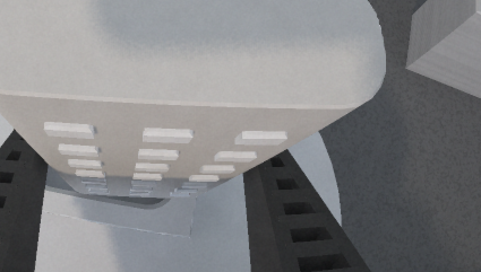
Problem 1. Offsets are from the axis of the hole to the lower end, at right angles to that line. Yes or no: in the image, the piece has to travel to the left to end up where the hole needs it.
Yes
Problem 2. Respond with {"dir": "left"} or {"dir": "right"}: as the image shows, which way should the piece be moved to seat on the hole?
{"dir": "left"}
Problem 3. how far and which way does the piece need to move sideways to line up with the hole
11.2 mm left
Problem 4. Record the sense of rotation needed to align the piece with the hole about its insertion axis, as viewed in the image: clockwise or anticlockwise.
clockwise
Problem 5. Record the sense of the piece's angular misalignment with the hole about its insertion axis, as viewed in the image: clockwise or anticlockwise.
anticlockwise
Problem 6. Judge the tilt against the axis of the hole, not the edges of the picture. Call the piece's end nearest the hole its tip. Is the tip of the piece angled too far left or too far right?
Too far left
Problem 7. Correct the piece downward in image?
No
